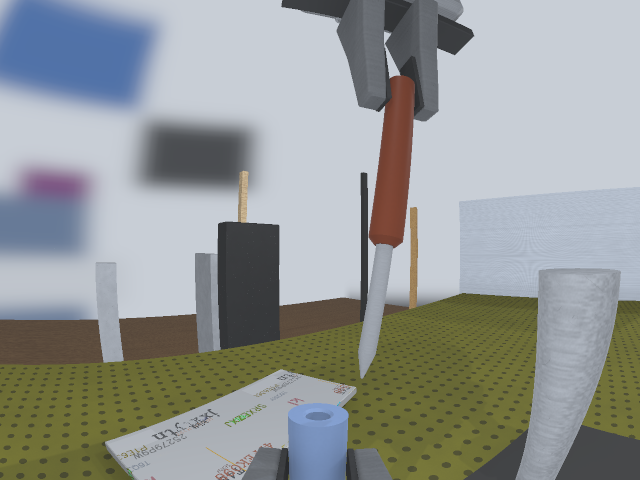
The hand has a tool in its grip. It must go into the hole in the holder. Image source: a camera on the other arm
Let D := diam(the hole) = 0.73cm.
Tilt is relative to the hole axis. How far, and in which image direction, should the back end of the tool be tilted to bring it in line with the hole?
9.5° to the left
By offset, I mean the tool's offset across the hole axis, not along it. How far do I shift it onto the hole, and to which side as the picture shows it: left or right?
12 mm to the left
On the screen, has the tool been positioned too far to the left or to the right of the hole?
It has been positioned too far to the right.
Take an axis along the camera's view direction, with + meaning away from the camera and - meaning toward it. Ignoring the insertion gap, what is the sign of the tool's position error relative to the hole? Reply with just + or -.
+
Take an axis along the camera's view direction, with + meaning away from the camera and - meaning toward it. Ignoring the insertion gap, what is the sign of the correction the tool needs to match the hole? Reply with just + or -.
-
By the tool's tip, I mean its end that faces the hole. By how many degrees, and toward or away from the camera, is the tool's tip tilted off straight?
3.9 degrees, toward the camera.
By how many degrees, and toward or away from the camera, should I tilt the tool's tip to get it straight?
3.9 degrees, away from the camera.
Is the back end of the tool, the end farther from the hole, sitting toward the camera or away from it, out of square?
Away from it
